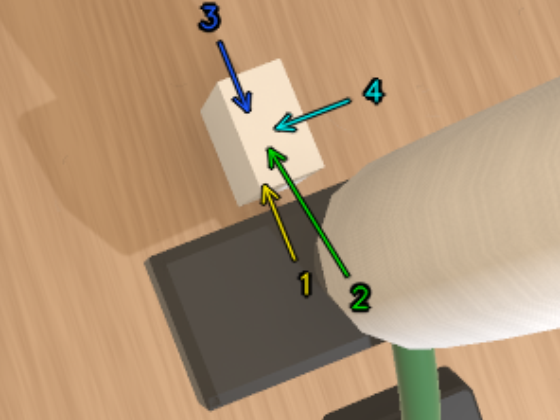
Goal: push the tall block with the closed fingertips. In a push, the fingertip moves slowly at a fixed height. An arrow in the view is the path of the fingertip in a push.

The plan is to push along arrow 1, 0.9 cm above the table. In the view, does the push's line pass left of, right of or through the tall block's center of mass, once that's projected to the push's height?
Through it

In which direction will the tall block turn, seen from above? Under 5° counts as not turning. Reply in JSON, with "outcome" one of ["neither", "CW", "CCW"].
{"outcome": "neither"}
